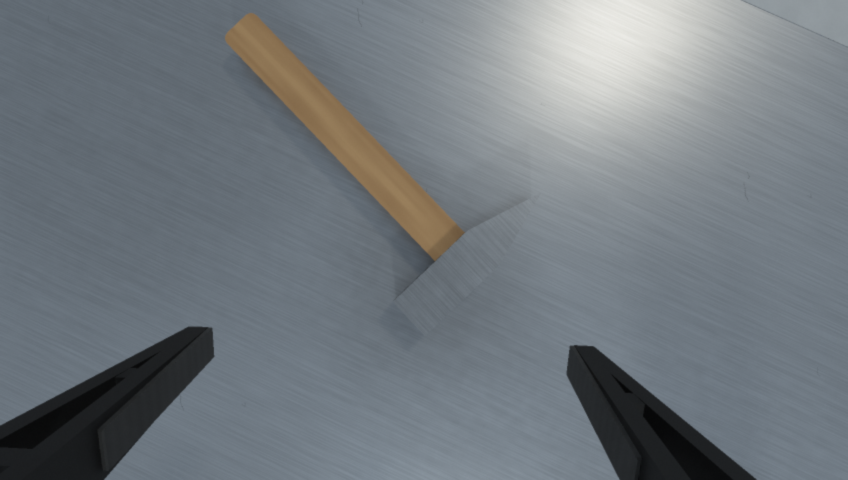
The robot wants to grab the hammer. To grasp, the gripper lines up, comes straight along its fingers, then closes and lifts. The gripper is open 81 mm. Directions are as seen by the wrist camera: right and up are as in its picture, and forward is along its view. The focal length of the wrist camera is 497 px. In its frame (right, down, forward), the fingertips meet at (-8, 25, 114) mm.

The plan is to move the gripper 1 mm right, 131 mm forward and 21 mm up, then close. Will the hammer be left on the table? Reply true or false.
true

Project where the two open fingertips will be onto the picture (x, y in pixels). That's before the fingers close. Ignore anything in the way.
(328, 244) and (492, 251)

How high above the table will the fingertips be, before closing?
14 mm
